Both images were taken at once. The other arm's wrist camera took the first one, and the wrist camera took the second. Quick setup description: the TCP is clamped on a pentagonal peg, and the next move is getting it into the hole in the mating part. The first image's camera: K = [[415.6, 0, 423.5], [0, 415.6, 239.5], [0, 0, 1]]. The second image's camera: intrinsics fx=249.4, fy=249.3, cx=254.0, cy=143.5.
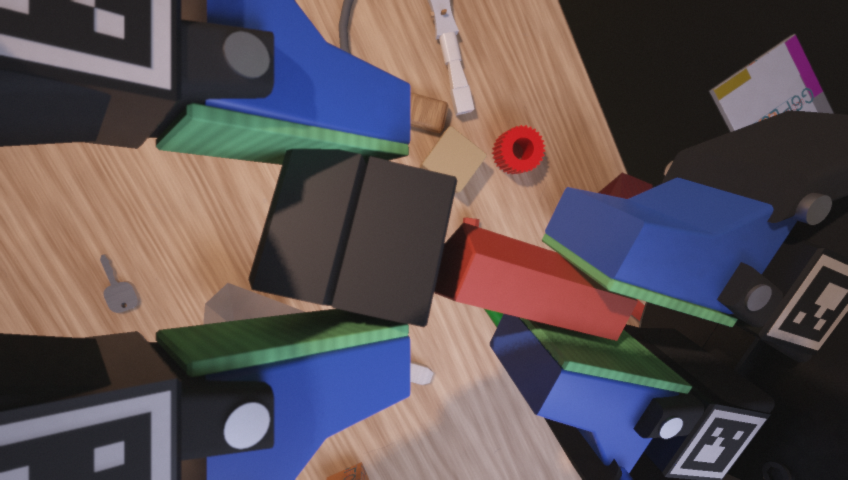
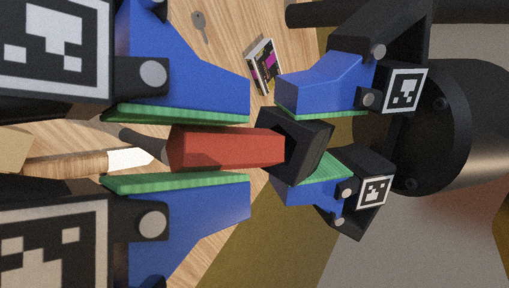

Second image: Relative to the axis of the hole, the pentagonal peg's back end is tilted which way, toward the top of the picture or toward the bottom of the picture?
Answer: Up
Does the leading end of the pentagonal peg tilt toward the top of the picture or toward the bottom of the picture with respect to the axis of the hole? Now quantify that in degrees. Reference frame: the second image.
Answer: 12 deg down
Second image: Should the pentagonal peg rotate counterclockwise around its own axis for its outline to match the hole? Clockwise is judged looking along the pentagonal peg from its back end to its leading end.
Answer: No
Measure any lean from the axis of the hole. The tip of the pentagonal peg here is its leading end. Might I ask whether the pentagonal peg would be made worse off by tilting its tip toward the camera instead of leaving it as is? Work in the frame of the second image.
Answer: Yes
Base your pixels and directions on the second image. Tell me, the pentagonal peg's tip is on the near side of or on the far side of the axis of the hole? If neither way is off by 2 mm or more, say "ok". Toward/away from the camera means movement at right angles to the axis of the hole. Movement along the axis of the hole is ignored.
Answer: ok
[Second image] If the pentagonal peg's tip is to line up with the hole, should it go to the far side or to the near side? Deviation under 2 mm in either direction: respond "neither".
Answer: neither
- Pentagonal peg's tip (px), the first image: [451, 263]
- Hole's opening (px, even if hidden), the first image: [434, 260]
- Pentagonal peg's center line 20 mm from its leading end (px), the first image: [550, 290]
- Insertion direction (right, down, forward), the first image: [-0.97, -0.22, -0.04]
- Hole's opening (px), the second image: [276, 146]
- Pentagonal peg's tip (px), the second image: [272, 148]
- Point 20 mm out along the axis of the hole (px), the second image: [242, 157]
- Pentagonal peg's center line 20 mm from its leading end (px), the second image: [221, 148]
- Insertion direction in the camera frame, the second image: [0.54, -0.14, 0.83]
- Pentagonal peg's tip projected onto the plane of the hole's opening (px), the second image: [276, 147]
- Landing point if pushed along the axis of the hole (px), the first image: [435, 259]
